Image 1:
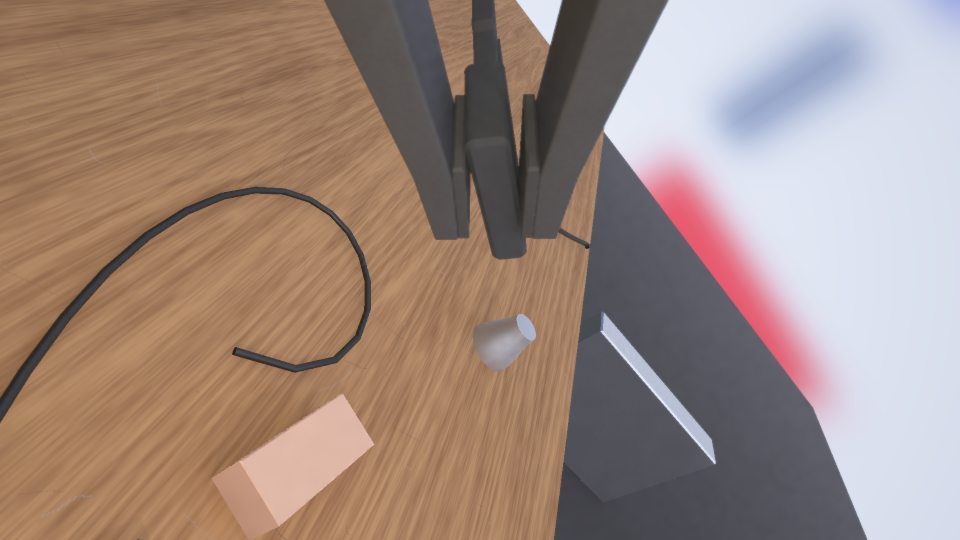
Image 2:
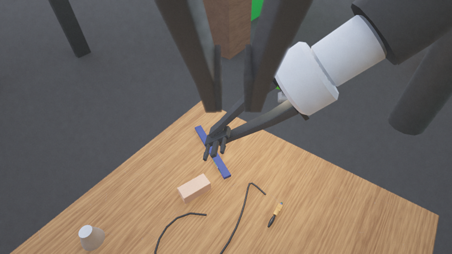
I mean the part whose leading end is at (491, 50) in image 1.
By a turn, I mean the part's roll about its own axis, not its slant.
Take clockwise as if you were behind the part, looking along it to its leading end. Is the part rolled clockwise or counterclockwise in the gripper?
counterclockwise
